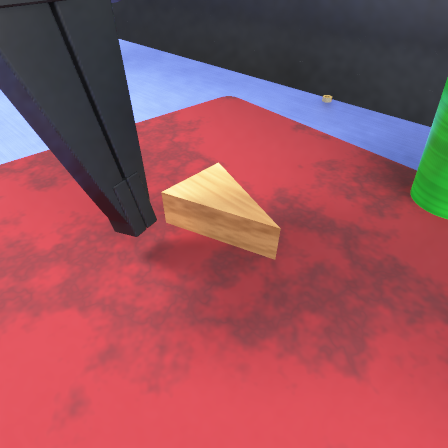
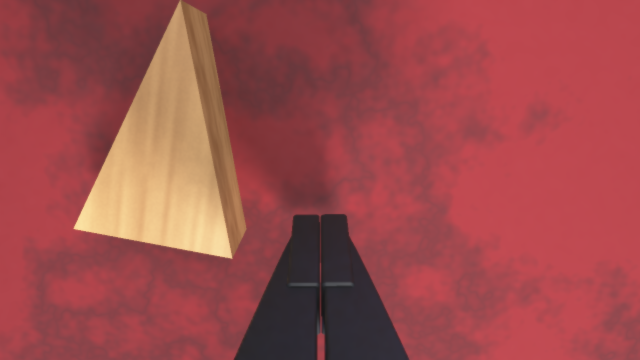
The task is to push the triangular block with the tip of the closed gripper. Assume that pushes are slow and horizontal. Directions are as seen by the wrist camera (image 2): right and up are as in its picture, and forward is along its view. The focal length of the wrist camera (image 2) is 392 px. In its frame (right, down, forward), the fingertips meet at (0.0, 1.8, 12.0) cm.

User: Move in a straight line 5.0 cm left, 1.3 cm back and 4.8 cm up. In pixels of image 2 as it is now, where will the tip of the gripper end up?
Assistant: (137, 70)

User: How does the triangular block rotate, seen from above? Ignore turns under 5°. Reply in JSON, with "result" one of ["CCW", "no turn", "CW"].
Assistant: {"result": "CCW"}
